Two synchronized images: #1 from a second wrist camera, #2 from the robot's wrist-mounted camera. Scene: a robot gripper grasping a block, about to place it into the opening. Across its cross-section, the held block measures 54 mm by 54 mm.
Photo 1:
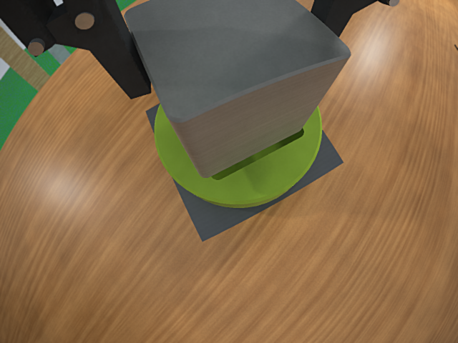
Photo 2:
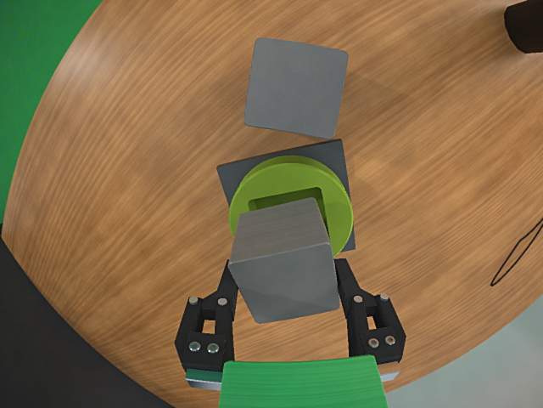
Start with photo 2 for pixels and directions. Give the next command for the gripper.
Swing the block's tail end 5° to the left, pivoting on its leading end. Move the block 4.2 mm to the right and 1.8 mm nearer to the camera. Then push it straight in.
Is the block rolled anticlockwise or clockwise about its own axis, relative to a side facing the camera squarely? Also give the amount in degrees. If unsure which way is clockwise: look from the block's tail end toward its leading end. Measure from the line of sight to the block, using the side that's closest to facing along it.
9° anticlockwise
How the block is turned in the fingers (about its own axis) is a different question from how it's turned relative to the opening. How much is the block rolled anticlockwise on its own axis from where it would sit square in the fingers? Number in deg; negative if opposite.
15
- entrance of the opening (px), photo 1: (237, 115)
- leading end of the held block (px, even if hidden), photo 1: (228, 107)
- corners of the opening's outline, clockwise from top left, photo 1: (174, 102), (254, 64), (306, 134), (214, 182)
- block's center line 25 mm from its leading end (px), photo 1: (228, 73)
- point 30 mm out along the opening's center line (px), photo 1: (233, 81)
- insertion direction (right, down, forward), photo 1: [0.08, 0.25, 0.96]
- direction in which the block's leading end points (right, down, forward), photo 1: [0.00, 0.25, 0.97]
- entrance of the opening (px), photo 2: (291, 226)
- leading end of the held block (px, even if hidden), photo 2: (284, 237)
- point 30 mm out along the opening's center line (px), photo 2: (290, 249)
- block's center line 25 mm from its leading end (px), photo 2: (286, 259)
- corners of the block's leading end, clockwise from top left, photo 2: (238, 214), (314, 196), (325, 257), (259, 270)
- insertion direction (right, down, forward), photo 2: [0.08, -0.43, 0.90]
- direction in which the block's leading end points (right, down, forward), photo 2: [0.00, -0.45, 0.89]
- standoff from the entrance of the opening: 13.4 mm
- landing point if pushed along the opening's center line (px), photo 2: (285, 227)
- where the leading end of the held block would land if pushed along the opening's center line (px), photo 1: (230, 119)
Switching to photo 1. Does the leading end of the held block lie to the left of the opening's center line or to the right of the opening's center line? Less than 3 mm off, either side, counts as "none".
left
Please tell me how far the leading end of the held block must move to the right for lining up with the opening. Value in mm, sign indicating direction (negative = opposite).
3.9
